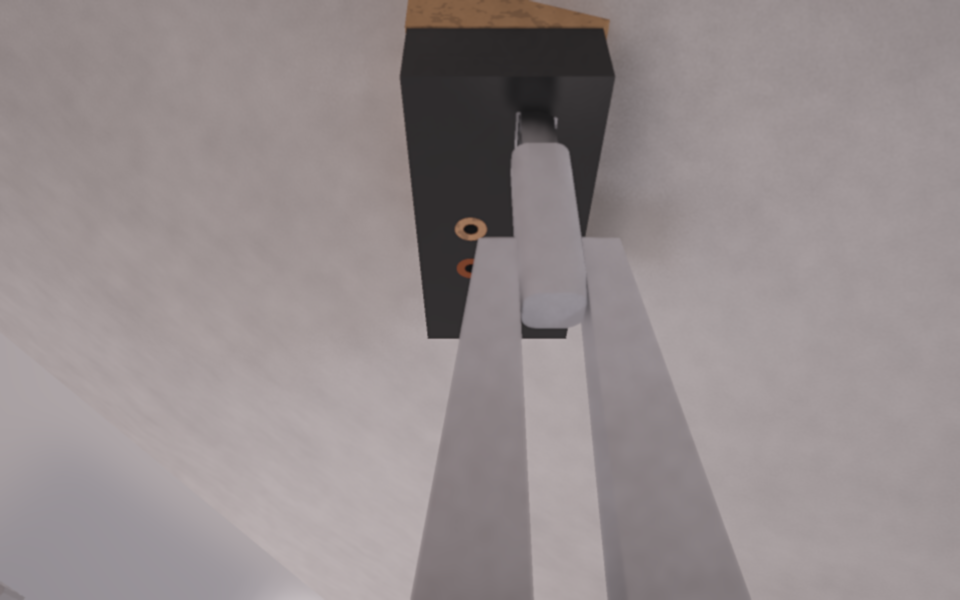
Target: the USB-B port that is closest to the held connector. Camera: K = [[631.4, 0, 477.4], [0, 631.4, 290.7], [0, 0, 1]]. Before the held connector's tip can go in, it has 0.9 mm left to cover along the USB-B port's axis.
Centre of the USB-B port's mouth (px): (535, 130)
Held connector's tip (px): (536, 126)
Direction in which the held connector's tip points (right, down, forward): [0.00, -0.77, 0.63]
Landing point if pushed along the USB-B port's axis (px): (535, 124)
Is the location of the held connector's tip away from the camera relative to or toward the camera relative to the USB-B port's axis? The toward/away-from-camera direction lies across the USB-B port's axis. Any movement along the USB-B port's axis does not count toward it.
Toward
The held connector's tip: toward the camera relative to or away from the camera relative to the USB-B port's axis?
Toward
